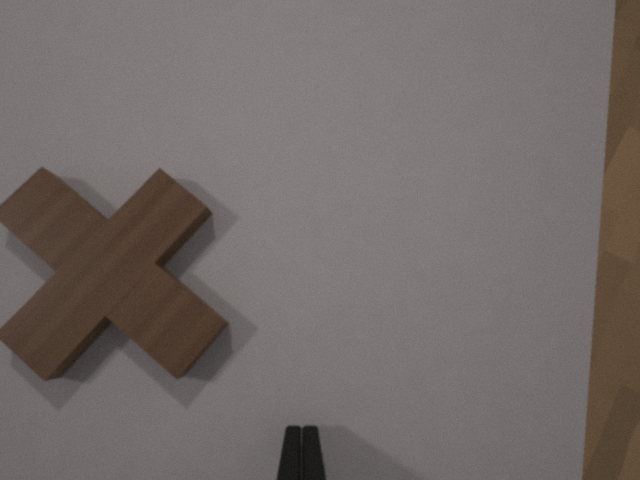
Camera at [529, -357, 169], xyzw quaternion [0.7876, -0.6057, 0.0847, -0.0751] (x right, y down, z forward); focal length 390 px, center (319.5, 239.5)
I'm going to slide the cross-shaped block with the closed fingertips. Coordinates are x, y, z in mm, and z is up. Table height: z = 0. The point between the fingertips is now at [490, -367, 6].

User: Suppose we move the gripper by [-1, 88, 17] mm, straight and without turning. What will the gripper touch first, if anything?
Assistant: Nothing

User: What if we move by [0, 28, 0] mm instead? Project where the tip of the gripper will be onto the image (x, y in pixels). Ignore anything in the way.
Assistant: [231, 417]
